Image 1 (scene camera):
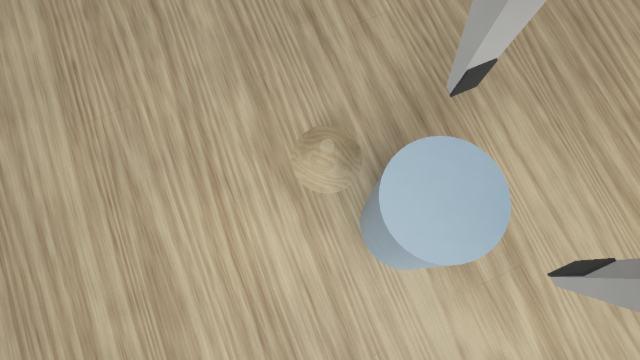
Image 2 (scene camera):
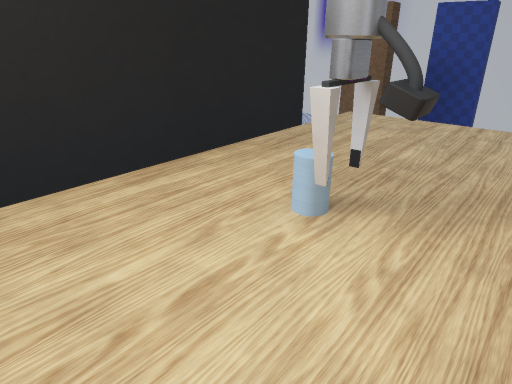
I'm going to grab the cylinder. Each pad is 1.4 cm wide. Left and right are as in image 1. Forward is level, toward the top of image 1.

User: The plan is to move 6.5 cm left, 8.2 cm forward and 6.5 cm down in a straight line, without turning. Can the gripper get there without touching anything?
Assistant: No.
